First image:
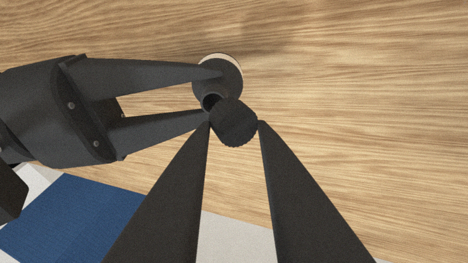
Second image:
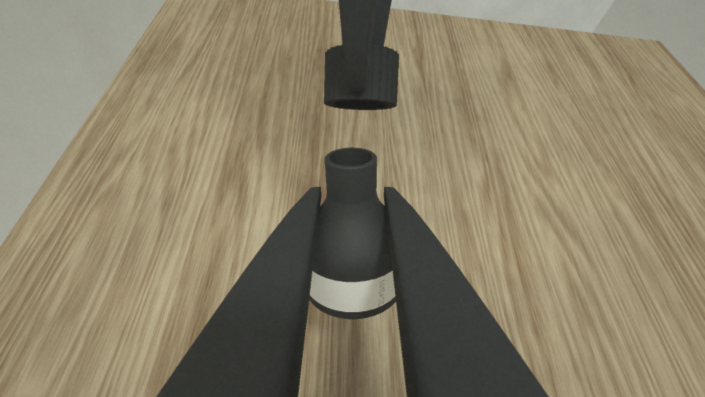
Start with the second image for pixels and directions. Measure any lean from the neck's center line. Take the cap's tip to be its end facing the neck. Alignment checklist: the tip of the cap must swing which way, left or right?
right
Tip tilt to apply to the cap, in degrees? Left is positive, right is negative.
-3°
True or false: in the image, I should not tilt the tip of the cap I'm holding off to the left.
True
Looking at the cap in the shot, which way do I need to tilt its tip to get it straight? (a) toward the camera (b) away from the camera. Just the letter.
b
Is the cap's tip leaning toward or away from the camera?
It's leaning toward the camera.
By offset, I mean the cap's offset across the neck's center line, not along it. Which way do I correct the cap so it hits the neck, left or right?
left
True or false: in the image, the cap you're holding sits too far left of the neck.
False
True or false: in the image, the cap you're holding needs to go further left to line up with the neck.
True
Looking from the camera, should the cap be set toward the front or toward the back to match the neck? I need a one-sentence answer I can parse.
It should be set toward the front.
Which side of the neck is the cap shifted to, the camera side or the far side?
The far side, 10 mm.
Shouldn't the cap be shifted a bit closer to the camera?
Yes
